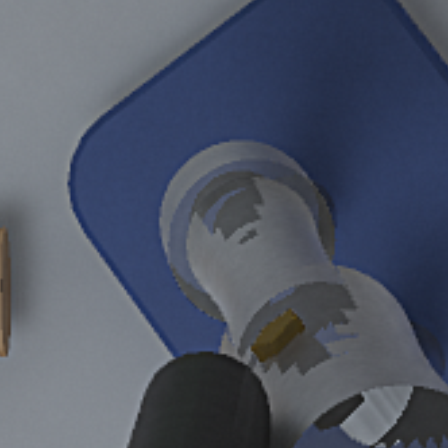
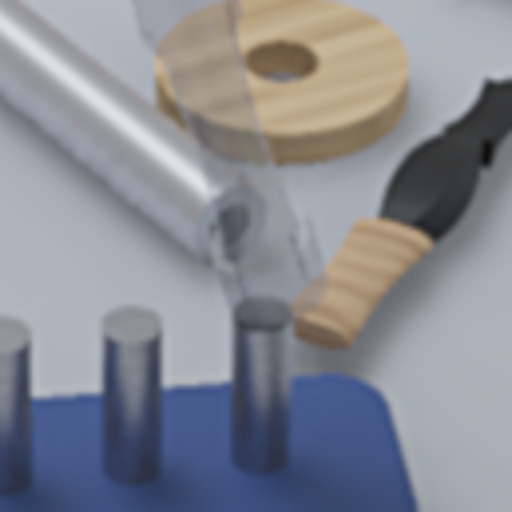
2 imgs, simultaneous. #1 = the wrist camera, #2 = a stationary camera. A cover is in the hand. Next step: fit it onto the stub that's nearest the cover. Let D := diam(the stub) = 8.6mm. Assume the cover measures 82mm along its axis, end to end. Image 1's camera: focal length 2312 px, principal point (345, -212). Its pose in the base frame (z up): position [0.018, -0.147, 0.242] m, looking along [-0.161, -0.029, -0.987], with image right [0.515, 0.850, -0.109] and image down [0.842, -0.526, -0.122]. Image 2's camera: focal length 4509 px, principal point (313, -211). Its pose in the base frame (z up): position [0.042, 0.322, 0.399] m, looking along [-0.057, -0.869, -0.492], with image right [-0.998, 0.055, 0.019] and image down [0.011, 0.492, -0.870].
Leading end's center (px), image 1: (239, 219)
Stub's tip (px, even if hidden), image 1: (259, 234)
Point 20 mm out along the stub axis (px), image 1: (223, 251)
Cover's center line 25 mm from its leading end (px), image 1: (272, 280)
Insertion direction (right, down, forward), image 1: [0.11, 0.12, 0.99]
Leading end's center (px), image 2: (276, 289)
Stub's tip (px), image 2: (262, 313)
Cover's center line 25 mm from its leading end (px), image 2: (235, 161)
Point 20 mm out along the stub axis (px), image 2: (264, 193)
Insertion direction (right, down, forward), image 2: [-0.02, 0.87, 0.49]
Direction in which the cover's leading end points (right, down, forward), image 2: [0.22, 0.76, 0.62]
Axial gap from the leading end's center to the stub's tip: 0.4 cm
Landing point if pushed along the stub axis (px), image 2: (276, 312)
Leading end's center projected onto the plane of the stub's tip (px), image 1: (245, 216)
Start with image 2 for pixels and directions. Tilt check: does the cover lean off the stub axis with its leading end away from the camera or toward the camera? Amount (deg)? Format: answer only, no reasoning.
Away, 10 degrees
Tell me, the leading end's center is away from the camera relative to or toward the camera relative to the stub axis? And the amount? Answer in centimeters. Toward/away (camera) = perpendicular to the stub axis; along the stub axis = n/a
0.0 cm
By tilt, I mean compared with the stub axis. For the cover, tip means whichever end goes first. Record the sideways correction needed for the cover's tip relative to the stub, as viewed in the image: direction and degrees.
Left, 14°
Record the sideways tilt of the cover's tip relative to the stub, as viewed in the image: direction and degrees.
Right, 14°
